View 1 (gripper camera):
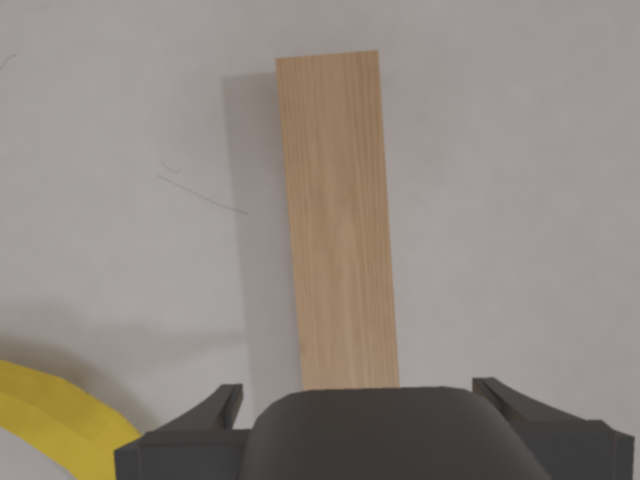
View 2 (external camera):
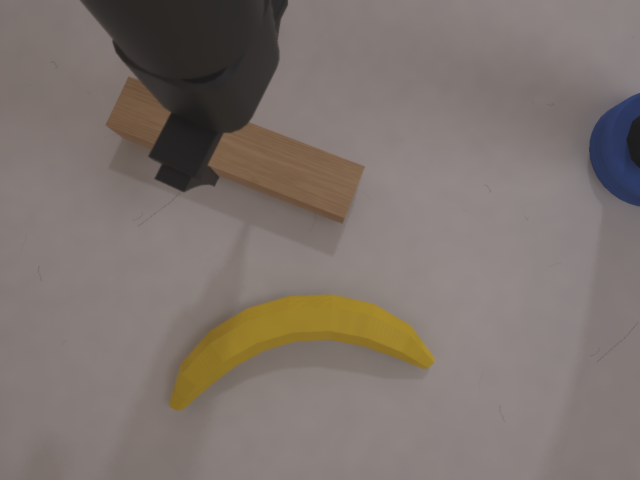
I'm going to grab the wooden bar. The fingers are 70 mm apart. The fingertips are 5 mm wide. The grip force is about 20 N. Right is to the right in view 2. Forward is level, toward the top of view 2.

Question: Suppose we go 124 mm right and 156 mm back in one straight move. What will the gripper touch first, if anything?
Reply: Nothing
